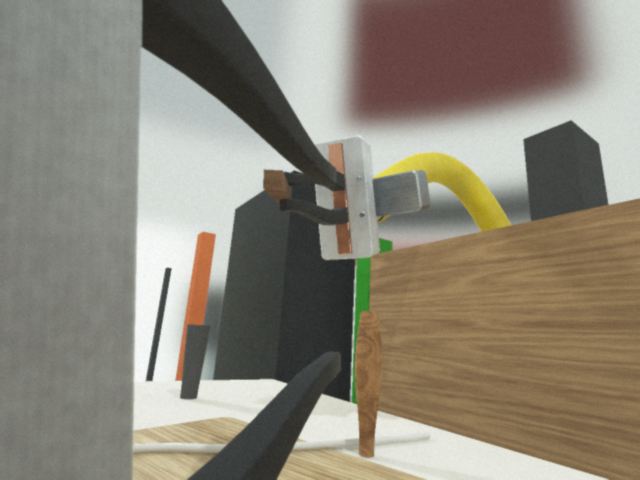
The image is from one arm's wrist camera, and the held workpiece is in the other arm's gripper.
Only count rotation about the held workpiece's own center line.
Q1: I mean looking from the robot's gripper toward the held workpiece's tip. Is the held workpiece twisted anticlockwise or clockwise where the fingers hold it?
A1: Anticlockwise
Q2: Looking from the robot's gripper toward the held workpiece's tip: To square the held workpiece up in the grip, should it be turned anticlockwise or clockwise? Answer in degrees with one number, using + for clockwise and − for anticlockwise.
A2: +8
